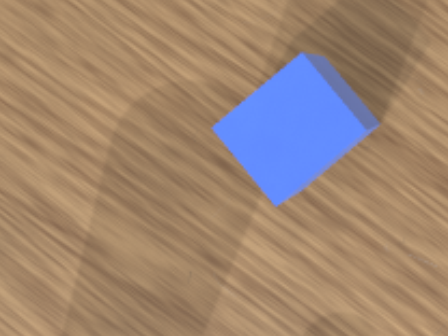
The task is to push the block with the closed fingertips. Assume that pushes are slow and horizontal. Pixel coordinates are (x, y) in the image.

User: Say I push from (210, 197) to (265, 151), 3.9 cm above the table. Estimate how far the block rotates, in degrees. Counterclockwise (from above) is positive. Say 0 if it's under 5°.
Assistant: 0
